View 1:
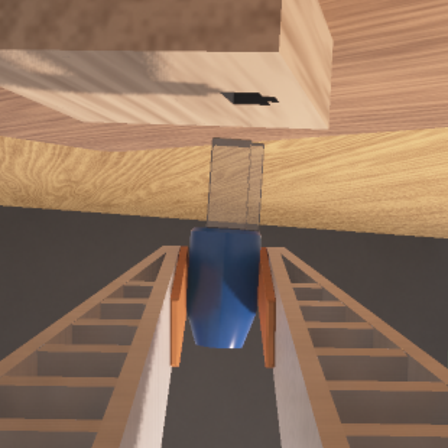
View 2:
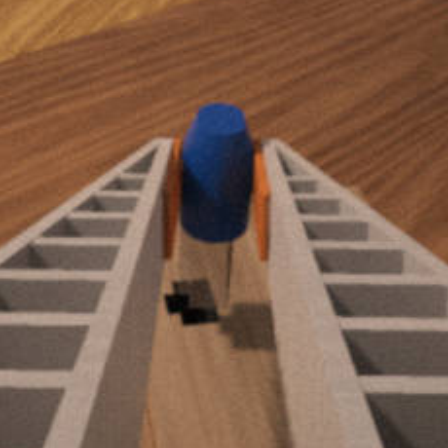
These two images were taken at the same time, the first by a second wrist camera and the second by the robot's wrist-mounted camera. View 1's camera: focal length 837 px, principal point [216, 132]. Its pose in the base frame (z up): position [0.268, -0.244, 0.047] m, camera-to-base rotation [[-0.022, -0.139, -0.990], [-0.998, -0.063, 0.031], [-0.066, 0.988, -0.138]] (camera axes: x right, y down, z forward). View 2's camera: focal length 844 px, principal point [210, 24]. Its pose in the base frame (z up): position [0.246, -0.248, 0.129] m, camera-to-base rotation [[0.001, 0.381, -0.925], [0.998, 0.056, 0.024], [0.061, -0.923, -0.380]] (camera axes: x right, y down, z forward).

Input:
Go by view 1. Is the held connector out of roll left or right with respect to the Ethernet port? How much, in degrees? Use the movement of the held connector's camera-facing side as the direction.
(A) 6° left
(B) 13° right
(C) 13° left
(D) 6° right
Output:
B

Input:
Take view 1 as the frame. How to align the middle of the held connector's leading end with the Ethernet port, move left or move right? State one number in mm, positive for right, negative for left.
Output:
1.9

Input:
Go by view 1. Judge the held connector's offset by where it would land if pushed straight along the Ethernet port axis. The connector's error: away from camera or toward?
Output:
Toward the camera.

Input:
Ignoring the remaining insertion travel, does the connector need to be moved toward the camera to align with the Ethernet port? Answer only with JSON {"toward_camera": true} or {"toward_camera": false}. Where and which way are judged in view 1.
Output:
{"toward_camera": false}
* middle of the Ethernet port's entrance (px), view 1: [245, 98]
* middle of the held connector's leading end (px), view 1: [231, 142]
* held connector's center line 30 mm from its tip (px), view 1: [220, 320]
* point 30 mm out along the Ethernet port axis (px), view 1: [235, 265]
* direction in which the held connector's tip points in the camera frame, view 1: [0.07, -0.99, 0.14]
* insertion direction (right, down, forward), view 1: [0.07, -0.99, 0.14]
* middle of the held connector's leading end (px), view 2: [208, 287]
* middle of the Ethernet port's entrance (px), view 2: [195, 301]
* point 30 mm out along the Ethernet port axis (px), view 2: [204, 164]
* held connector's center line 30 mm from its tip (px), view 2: [219, 139]
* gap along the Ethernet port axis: 9.0 mm
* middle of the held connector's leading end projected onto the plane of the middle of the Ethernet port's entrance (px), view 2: [205, 326]
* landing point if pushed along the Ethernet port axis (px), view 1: [235, 91]
